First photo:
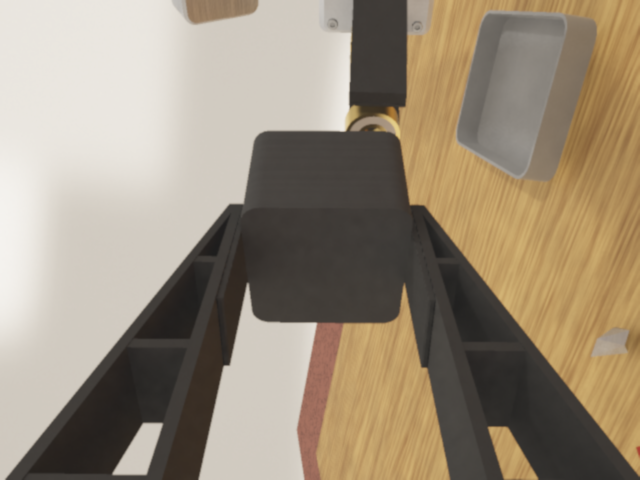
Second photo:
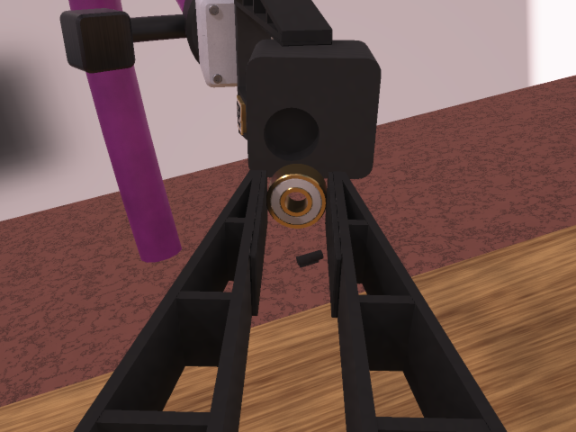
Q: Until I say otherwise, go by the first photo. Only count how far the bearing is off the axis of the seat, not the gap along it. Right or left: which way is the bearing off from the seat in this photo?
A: It's off to the right.
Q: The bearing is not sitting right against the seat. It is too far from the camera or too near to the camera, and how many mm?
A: Too far from the camera, by 3.0 mm.
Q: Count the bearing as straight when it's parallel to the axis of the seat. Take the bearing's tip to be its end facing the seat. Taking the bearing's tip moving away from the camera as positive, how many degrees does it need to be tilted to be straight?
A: -3°
